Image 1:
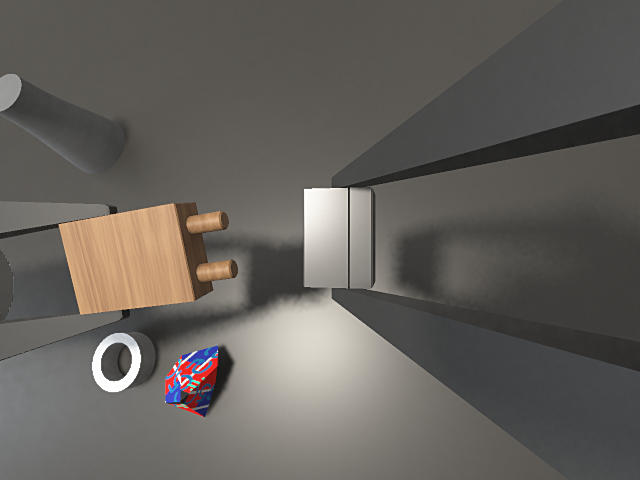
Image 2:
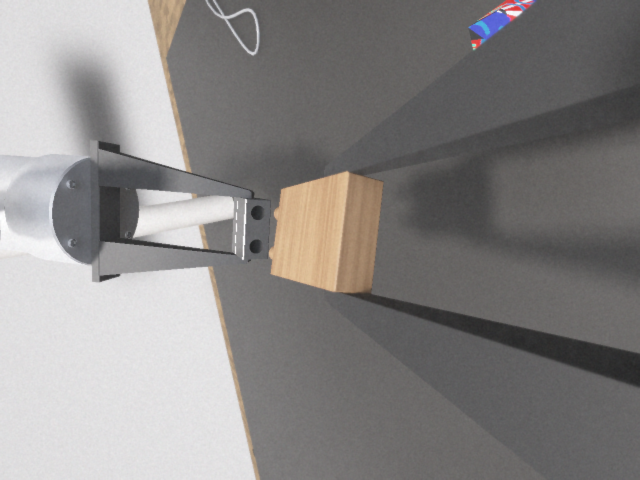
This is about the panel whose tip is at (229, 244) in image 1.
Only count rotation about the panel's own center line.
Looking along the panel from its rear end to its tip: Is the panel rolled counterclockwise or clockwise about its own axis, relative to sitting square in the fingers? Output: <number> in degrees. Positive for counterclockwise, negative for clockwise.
-7
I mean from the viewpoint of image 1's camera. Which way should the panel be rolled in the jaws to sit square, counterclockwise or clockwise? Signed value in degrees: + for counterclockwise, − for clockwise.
-7
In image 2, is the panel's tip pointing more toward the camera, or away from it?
Away
